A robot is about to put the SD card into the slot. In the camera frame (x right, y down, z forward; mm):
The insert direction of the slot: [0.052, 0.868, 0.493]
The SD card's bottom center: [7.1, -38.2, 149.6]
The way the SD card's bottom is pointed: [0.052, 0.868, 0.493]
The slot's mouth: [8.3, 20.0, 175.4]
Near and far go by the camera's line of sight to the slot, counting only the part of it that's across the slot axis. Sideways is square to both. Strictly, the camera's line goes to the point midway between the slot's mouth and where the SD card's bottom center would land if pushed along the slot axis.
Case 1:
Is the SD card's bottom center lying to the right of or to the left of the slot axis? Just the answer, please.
Right
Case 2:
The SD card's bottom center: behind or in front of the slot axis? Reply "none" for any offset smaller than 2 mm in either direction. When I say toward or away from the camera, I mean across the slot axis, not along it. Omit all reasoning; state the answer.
Behind
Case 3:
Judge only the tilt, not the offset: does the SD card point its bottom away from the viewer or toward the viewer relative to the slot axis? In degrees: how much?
0°
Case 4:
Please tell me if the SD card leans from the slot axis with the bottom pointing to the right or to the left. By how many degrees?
0°
